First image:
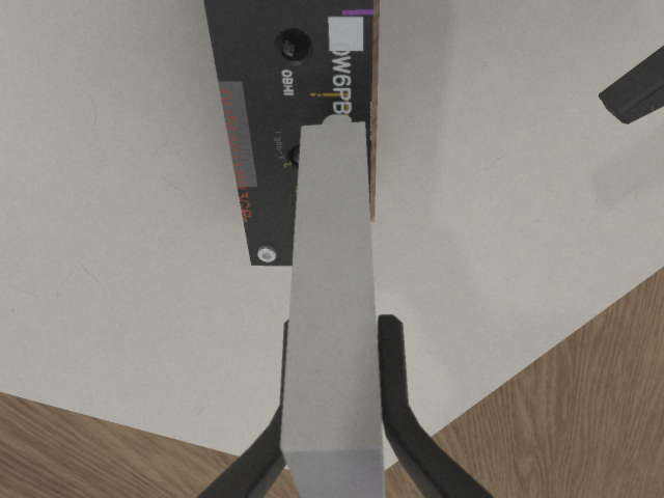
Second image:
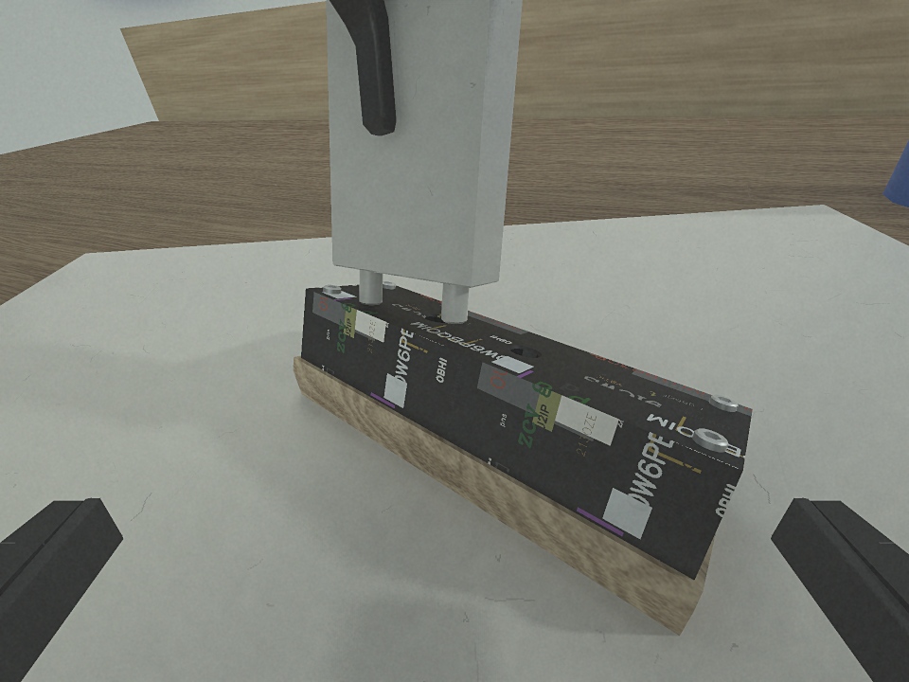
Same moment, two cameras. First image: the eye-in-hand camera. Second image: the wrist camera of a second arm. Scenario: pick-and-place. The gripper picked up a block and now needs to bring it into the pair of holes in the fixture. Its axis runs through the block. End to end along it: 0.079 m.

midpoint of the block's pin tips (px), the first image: [340, 171]
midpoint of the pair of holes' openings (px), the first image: [298, 107]
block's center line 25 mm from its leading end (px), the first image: [341, 247]
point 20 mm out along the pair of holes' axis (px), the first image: [288, 155]
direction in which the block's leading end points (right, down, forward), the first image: [0.00, -0.75, 0.66]
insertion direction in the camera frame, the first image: [0.05, -0.67, 0.74]
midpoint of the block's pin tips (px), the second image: [409, 311]
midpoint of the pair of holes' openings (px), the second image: [478, 333]
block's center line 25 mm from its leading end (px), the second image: [412, 215]
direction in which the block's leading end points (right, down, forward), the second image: [-0.05, 0.96, 0.28]
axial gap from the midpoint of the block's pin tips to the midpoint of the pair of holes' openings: 2 mm
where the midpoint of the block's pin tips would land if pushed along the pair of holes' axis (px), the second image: [408, 319]
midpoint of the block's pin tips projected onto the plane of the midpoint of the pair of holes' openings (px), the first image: [341, 166]
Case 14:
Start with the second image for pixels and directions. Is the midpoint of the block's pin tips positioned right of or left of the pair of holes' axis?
left
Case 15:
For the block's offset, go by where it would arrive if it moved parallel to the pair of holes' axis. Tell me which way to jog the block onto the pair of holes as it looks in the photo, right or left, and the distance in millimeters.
Right, 19 millimeters
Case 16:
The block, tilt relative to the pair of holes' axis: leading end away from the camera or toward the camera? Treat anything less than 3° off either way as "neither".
neither
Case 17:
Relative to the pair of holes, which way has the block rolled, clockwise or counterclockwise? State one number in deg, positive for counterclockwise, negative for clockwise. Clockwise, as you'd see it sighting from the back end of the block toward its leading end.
3
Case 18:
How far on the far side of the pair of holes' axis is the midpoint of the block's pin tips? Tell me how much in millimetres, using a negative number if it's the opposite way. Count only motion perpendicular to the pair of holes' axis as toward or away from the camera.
2
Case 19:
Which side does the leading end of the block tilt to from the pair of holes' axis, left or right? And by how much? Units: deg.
right, 7°
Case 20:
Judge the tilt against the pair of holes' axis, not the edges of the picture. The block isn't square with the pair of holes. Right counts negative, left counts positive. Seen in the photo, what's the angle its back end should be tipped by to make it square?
-7°
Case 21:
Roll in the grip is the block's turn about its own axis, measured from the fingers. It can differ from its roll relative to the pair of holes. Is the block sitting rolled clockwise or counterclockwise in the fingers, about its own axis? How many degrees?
counterclockwise, 5°
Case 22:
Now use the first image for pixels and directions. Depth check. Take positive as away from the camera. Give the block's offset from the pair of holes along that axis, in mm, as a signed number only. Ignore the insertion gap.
+15
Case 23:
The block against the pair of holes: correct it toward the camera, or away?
toward the camera
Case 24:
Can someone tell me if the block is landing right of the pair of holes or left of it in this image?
It's landing right of it.
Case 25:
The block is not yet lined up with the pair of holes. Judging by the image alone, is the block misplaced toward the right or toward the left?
Toward the right
